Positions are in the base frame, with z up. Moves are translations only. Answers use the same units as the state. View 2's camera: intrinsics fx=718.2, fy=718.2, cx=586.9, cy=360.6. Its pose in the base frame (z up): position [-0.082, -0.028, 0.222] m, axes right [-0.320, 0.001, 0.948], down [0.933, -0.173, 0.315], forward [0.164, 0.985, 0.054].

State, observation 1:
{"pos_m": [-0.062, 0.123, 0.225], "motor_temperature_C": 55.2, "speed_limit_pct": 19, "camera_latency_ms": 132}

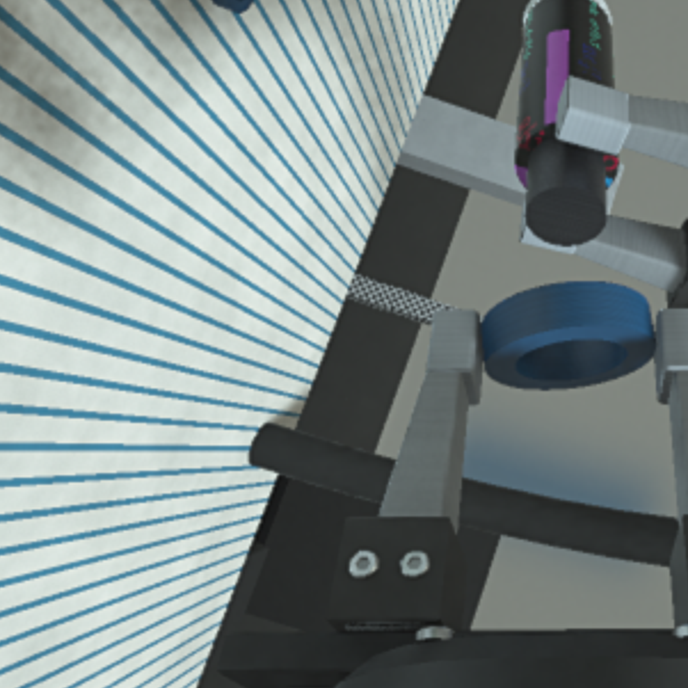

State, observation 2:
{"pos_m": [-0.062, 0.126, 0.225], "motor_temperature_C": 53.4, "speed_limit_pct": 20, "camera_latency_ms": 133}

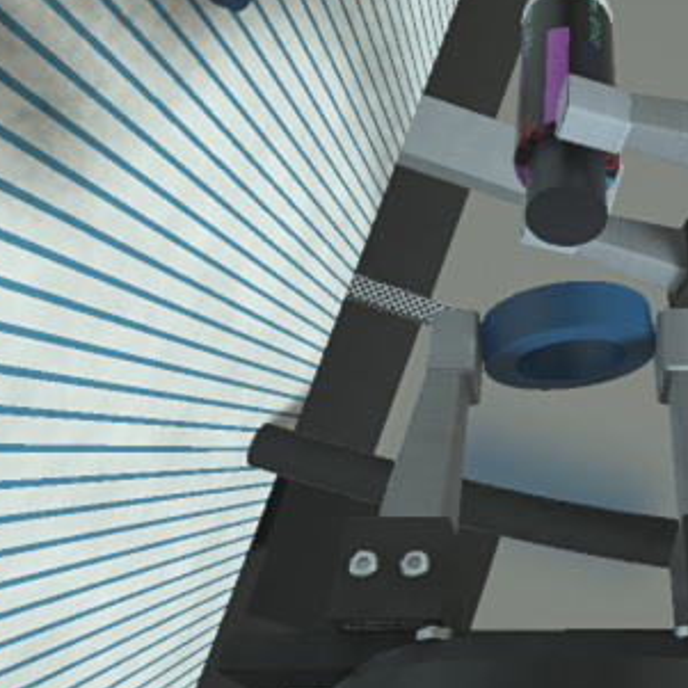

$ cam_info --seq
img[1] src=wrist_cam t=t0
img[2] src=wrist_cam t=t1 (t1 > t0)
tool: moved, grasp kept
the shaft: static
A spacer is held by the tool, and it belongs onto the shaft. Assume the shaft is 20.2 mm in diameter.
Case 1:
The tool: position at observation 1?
[-0.062, 0.123, 0.225]

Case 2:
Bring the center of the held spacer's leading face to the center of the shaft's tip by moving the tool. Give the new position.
[-0.083, 0.148, 0.217]

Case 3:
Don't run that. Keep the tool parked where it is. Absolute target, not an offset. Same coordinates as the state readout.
[-0.062, 0.126, 0.225]
